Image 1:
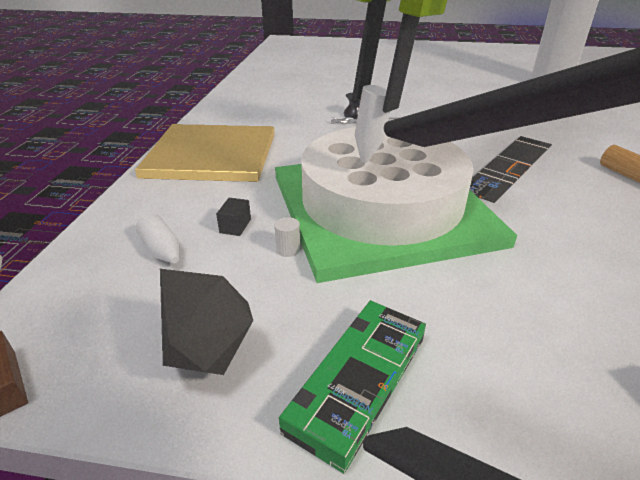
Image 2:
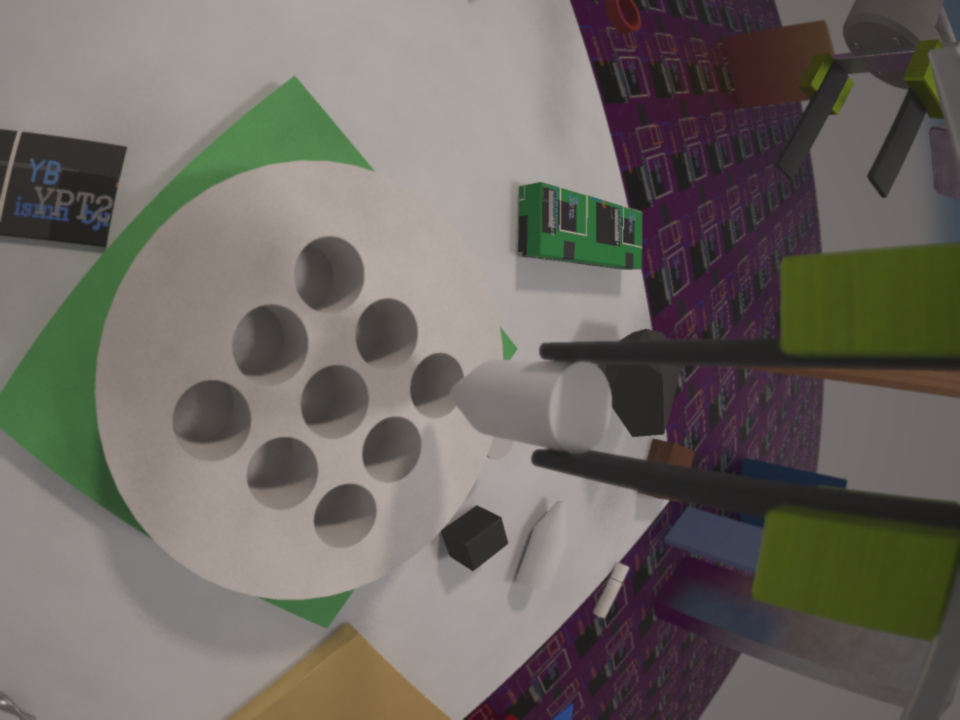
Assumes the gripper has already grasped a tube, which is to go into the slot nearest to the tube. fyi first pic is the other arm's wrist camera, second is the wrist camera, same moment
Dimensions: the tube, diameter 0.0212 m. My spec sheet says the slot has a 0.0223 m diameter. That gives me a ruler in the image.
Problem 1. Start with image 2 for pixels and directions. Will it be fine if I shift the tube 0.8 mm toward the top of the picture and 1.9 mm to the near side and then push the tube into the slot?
No. That move goes the wrong way. Swing the tube's back end 4.4° toward the bottom of the picture and 5.9° to the far side, pivoting on its leading end. Move the tube 0.8 mm toward the top of the picture and 1.9 mm to the far side. Then guide it straight in.
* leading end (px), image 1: (364, 161)
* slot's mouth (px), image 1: (362, 178)
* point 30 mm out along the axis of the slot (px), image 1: (364, 140)
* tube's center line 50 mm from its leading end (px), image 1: (378, 93)
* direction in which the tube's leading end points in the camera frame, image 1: [-0.13, 0.80, 0.58]
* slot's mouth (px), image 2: (438, 385)
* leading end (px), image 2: (457, 393)
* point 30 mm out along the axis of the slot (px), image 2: (499, 401)
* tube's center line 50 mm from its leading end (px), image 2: (575, 407)
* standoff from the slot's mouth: 12.9 mm
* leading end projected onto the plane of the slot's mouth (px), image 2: (433, 387)
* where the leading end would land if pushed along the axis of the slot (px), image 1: (363, 176)

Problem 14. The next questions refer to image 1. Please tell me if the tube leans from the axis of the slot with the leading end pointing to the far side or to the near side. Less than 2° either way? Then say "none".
none

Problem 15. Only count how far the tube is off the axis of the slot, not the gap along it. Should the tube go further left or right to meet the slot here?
left

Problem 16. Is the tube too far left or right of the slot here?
right
